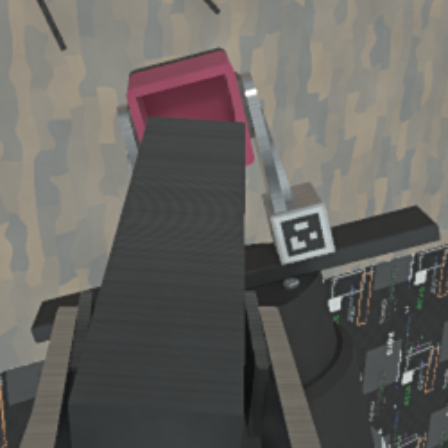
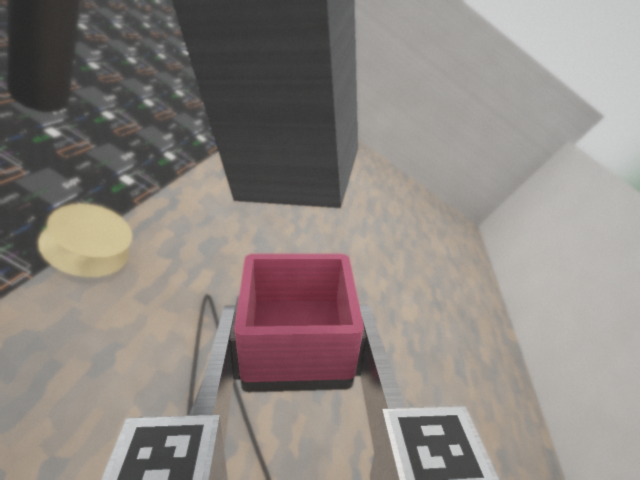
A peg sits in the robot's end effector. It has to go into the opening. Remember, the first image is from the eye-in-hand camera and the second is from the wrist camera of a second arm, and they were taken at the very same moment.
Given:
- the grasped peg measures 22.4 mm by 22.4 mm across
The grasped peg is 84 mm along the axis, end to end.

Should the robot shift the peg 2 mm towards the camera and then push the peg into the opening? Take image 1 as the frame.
Not yet. That move goes the wrong way. Tilt the peg's tail end 8.1 deg right and 7.8 deg towards the camera, pivoting on its tip. Turn it 16.6 deg counterclockwise, as seen from its tail end. Move the peg 2 mm away from the camera. Then push it straight in.
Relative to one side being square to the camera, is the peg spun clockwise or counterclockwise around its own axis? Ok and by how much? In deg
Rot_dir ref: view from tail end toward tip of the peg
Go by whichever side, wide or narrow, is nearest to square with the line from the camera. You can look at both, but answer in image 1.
4.4 deg counterclockwise
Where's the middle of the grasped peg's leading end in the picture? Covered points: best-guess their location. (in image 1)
(195, 161)
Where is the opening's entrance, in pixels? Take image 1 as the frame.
(192, 128)
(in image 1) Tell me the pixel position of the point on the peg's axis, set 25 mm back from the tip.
(187, 220)
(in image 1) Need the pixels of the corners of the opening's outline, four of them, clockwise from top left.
(135, 97), (225, 73), (246, 158), (160, 180)
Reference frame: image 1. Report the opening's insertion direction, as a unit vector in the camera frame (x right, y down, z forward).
[-0.09, -0.41, 0.91]
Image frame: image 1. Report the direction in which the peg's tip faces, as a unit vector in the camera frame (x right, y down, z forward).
[0.04, -0.54, 0.84]
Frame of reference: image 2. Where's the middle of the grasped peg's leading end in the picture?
(299, 173)
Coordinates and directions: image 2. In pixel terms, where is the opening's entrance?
(298, 288)
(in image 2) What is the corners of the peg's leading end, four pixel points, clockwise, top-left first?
(267, 145), (358, 148), (341, 208), (233, 201)
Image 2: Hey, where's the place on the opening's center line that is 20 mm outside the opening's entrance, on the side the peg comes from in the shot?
(300, 225)
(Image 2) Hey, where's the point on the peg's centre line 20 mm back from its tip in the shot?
(286, 80)
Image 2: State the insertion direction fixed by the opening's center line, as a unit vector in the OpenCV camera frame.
[-0.06, 0.81, 0.59]
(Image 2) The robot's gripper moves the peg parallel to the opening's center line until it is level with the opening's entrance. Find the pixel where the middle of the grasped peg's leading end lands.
(297, 283)
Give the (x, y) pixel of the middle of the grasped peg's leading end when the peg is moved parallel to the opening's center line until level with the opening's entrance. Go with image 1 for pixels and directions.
(188, 121)
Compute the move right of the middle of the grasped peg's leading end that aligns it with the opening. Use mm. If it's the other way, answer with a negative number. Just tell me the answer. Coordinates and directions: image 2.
1
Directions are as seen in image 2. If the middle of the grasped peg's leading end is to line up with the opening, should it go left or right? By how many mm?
1 mm right
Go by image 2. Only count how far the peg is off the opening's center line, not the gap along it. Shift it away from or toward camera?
Toward
